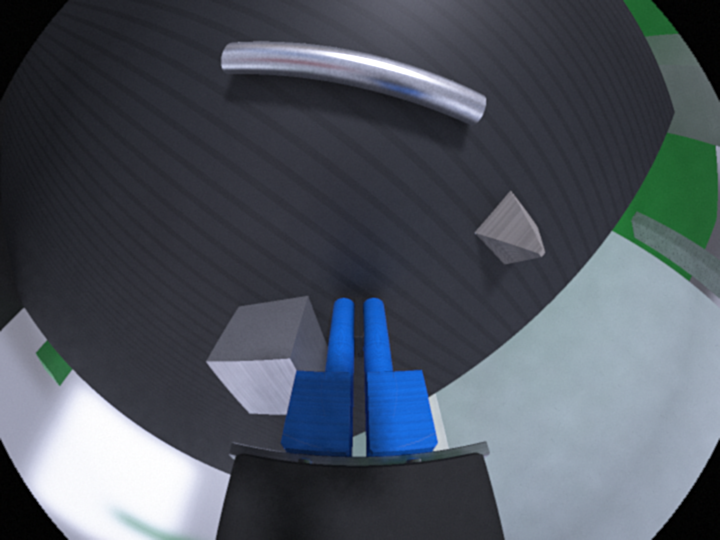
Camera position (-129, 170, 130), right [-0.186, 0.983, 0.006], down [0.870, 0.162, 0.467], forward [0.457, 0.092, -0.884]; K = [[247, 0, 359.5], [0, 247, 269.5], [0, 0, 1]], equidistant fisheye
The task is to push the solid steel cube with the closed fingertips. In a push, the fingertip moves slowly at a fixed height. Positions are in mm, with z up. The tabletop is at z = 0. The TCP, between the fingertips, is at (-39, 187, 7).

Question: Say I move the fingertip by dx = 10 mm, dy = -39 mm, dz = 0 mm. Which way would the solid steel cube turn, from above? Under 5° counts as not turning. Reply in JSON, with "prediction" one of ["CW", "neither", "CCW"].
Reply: {"prediction": "CCW"}
